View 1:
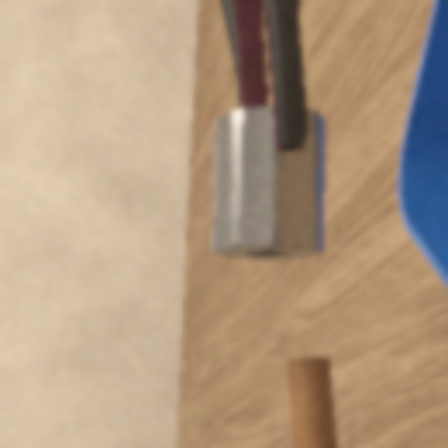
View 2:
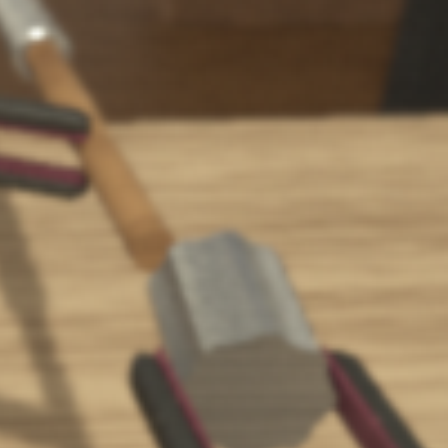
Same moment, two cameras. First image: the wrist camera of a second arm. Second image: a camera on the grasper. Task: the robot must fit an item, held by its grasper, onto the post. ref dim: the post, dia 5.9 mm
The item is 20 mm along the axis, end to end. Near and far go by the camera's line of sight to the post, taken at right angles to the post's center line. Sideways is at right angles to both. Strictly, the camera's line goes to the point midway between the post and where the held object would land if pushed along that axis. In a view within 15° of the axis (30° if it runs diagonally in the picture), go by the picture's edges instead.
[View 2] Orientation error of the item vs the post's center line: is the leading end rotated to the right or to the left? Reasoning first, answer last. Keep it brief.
Leading end at [216, 288]
10 mm back along its center line: [235, 340]
If it were straight, that would be at [245, 335]
The difference has a component of 11.4 px to the left
At about 9.52 px/mm, that's 11.4 / 9.52 = 1.2 mm
Its rear end leans asin(1.2 / 10) = 7° that way, so its leading end points to the right
Answer: Right

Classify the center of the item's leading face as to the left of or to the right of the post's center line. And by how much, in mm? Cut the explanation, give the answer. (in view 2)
Right, 3.9 mm

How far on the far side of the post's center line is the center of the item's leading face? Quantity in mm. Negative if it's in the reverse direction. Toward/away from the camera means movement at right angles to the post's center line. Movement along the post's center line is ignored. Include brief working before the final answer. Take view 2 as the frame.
View 2: leading end at [216, 288], post at [154, 252]
View 1: leading end at [267, 253], post at [308, 359]
Let g be the gap along the axis, d the offset away from view 2's camera, and s the offset to the right in view 2
s ≈ 3.9 mm
In view 2 it looks 6.7 mm out along the axis: 0.54 g + 0.84 d - 0.02 s = 6.7
In view 1 it looks 16.0 mm out along the axis: 0.99 g - 0.1 d - 0.09 s = 16.0
Solving: g = 16.3 mm, d = -2.4 mm
Answer: -2.4
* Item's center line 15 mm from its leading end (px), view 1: [269, 152]
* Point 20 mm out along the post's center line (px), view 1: [297, 223]
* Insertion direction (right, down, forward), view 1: [0.03, 0.99, -0.16]
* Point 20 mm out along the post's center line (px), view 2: [203, 337]
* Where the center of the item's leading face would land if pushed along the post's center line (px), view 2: [174, 222]
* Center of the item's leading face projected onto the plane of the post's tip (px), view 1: [276, 362]
